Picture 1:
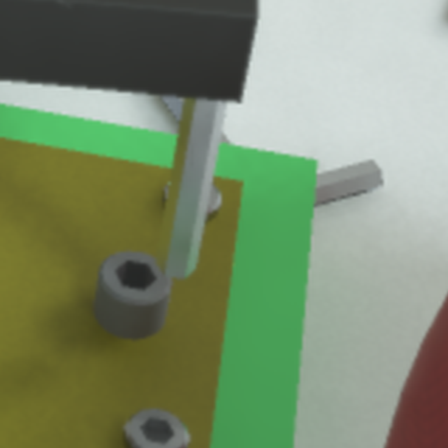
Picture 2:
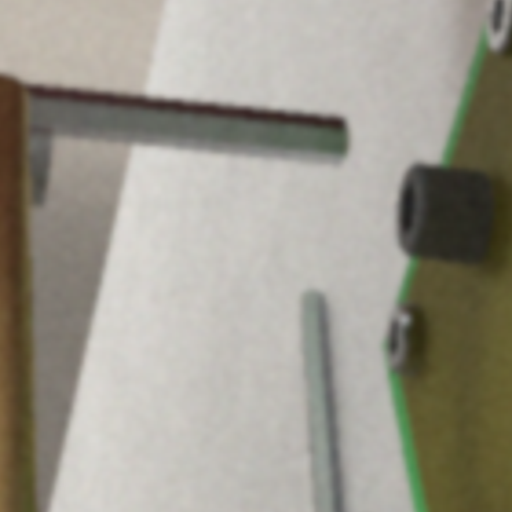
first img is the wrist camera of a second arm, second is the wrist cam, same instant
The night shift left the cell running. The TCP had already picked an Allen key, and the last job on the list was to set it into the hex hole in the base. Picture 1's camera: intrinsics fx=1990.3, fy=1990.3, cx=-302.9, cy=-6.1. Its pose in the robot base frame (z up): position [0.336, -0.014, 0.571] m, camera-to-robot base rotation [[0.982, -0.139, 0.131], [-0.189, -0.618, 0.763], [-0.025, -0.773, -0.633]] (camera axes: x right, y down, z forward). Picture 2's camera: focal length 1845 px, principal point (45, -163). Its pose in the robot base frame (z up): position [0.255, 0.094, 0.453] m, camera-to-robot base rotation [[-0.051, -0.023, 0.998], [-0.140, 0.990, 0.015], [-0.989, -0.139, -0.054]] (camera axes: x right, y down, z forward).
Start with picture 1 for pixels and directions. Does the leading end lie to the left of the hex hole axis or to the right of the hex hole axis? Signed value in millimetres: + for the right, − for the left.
3.9

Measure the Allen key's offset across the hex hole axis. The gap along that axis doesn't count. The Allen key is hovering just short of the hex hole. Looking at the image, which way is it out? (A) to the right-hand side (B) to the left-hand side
A

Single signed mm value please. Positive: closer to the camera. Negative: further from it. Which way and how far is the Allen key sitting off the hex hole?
3.1

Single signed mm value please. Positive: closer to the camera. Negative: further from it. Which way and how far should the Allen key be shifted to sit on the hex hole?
-3.1

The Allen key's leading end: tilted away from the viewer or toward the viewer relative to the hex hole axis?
Toward

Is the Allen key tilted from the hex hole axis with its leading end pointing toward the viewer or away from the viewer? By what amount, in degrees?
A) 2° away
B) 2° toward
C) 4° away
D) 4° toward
B
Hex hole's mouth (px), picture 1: (135, 275)
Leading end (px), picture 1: (175, 267)
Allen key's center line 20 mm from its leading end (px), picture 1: (201, 123)
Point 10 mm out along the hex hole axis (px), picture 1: (146, 210)
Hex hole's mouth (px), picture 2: (408, 208)
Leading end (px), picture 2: (344, 141)
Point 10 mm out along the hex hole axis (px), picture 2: (290, 193)
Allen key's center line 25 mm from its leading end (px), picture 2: (50, 110)
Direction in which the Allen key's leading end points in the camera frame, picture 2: [0.99, 0.11, 0.04]
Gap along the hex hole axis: 5.6 mm
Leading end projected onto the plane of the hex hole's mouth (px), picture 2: (410, 150)
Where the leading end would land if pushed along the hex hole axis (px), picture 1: (168, 303)

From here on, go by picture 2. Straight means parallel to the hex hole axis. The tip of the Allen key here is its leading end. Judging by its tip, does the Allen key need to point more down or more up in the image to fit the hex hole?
down
